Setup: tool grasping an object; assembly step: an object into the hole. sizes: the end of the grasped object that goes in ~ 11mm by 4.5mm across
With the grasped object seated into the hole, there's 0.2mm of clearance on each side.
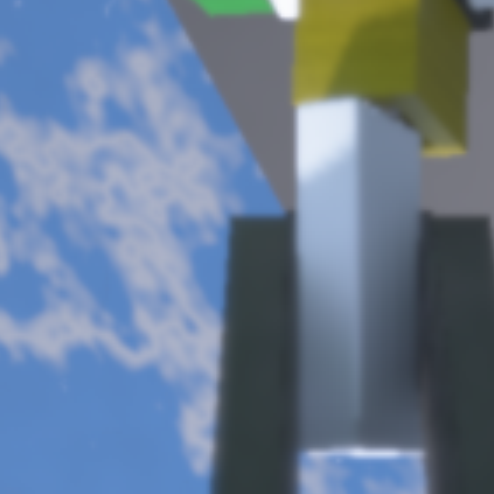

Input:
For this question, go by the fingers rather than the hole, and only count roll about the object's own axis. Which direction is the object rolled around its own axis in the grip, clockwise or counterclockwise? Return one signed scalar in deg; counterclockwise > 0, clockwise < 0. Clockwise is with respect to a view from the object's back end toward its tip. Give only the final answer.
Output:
26.2

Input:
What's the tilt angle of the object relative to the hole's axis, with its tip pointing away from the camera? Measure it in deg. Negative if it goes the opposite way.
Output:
-2.6

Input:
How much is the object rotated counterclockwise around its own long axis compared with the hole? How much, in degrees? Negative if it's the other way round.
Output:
7.3

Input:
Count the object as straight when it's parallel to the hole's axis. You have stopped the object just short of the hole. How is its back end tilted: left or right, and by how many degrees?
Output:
Right, 2.4°

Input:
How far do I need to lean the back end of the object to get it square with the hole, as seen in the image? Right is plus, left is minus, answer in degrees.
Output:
-2.4°

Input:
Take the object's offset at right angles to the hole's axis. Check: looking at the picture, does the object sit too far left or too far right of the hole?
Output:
Too far left

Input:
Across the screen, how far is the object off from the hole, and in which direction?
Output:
2 mm to the left

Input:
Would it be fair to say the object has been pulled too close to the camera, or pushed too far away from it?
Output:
pulled

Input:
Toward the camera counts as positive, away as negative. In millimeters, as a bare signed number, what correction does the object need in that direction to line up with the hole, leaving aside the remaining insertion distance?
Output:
-5
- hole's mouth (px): (383, 129)
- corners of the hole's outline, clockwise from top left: (327, 108), (394, 104), (435, 148), (373, 151)
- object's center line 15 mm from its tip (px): (361, 337)
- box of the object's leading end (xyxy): [294, 95, 421, 138]
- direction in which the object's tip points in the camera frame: [0.00, -1.00, 0.08]
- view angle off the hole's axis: 73.9 degrees
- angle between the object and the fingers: 45.1 degrees

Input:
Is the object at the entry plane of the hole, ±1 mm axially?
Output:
yes
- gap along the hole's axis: 1 mm
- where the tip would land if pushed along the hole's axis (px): (361, 106)
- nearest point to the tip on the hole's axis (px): (383, 140)
